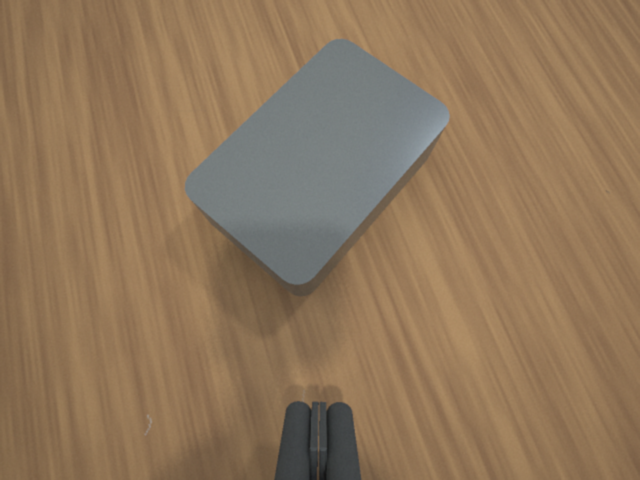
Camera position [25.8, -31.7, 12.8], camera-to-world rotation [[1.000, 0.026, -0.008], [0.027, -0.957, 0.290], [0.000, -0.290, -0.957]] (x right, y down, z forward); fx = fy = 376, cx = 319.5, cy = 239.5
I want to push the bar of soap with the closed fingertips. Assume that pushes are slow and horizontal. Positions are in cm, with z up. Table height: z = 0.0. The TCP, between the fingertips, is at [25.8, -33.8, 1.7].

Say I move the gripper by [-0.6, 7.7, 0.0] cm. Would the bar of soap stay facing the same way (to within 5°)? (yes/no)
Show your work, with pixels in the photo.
The push goes from [318, 435] to [306, 174].
In the photo, it goes mostly up.
The center of mass is at [321, 165]. Projected to the push's height, it's at [321, 157].
The push's line passes left of the center of mass.
Pushing up, left of the center of mass, turns it clockwise.
Answer: no
